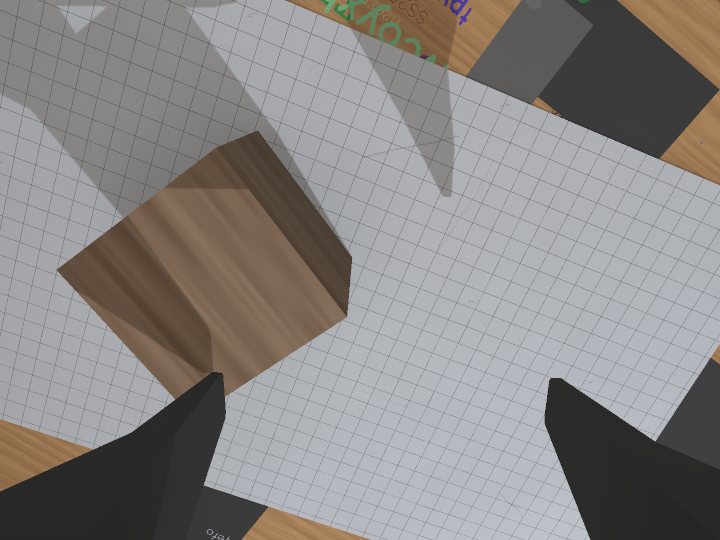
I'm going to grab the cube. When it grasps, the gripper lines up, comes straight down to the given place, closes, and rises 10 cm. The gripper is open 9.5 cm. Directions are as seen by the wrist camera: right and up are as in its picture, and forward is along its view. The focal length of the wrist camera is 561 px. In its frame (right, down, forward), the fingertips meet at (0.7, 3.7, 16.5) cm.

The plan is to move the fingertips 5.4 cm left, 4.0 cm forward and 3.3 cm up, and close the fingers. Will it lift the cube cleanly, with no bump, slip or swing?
Yes.

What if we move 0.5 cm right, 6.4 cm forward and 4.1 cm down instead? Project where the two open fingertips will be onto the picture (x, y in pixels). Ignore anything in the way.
(275, 459) and (507, 463)

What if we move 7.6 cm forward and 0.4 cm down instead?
(267, 364) and (487, 368)

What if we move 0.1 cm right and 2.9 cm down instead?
(227, 491) and (549, 497)
